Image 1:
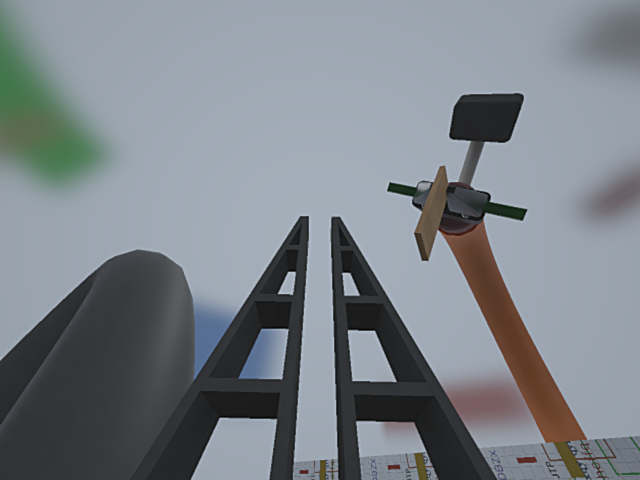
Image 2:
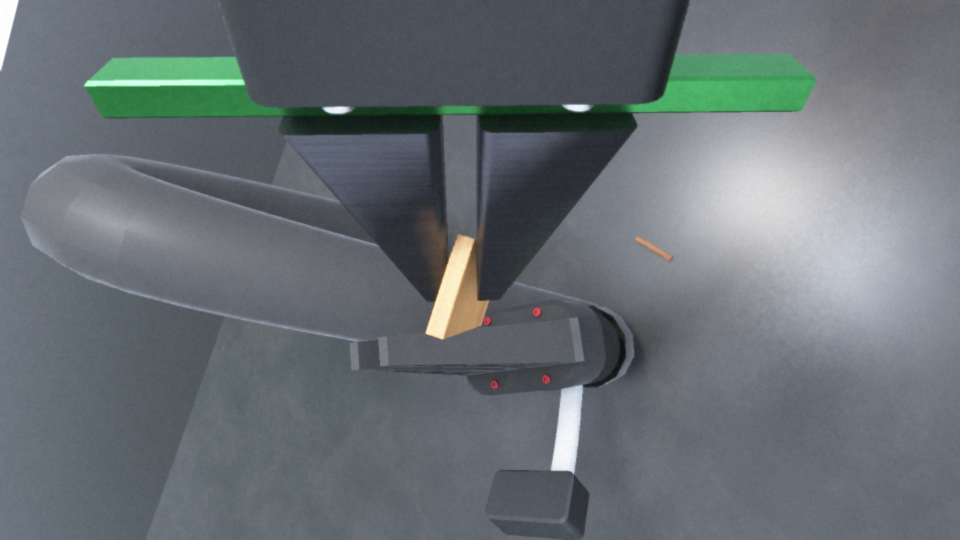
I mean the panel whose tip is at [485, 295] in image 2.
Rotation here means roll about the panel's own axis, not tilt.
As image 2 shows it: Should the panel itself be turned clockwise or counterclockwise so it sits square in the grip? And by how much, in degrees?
counterclockwise, 19°
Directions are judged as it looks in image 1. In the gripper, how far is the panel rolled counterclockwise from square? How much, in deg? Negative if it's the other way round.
19
